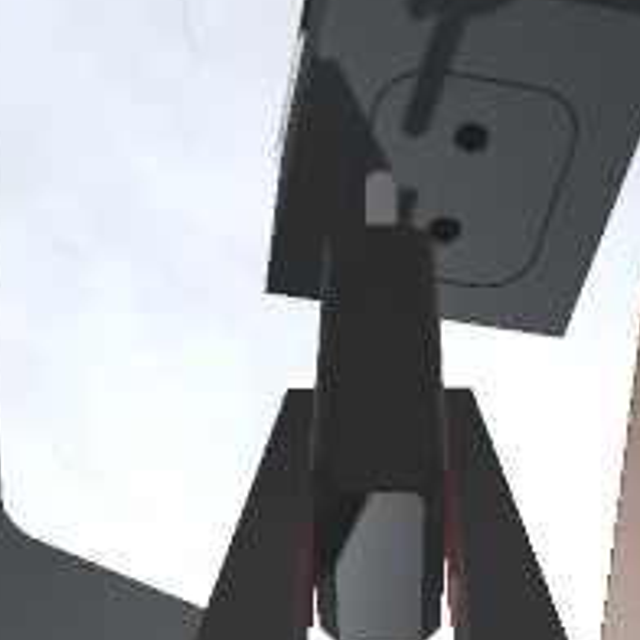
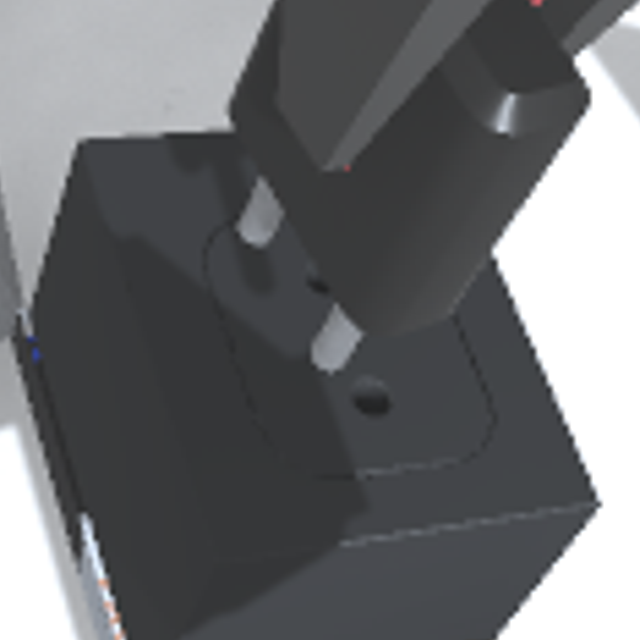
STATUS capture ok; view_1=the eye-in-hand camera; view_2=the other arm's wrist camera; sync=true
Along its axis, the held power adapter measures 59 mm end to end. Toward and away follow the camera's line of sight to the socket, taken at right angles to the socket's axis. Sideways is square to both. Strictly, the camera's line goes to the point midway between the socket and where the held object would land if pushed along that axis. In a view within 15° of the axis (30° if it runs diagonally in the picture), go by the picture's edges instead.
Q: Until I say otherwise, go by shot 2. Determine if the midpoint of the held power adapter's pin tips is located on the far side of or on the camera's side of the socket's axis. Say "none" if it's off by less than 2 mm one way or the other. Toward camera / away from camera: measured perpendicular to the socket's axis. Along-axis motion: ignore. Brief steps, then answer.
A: Shot 2: tip at (290, 294), socket at (348, 336)
Shot 1: tip at (381, 227), socket at (457, 185)
Let g be the gap along the axis, d the offset away from shot 2's camera, and s the offset to the right in shot 2
s ≈ -8.9 mm
In shot 2 it looks 1.3 mm out along the axis: 0.65 g + 0.76 d + 0.02 s = 1.3
In shot 1 it looks 5.4 mm out along the axis: 0.59 g - 0.43 d + 0.69 s = 5.4
Solving: g = 12.9 mm, d = -9.1 mm
So: camera's side
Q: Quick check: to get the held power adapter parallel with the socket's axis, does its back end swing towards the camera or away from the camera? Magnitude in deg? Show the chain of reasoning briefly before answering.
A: If it were straight, the held power adapter would be seen about 41° from end-on
It's seen about 38° from end-on
Its back end leans 41 - 38 = 3° towards the camera, so its tip points away from the camera
So: away, 3 degrees
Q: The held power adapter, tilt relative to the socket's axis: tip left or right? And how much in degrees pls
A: left, 2 degrees
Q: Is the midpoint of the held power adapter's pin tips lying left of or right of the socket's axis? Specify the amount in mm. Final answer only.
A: left, 8.9 mm
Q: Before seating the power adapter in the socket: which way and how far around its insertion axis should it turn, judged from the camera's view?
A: clockwise 12°
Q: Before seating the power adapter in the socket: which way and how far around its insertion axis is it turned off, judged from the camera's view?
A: counterclockwise 12°
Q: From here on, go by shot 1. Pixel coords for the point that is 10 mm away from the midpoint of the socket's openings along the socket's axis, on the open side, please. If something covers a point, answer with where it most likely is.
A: (461, 222)
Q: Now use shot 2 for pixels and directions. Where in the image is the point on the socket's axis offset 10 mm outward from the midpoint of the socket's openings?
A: (371, 290)
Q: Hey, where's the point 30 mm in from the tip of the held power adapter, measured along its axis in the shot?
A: (370, 146)
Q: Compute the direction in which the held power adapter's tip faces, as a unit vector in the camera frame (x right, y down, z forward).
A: [-0.31, 0.43, 0.85]
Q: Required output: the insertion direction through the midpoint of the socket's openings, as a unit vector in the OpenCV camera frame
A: [-0.29, 0.48, 0.83]
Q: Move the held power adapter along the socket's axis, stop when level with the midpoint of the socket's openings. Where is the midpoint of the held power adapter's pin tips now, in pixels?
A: (262, 354)
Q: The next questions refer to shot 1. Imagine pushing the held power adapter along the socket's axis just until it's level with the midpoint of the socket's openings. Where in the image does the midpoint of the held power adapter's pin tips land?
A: (380, 179)
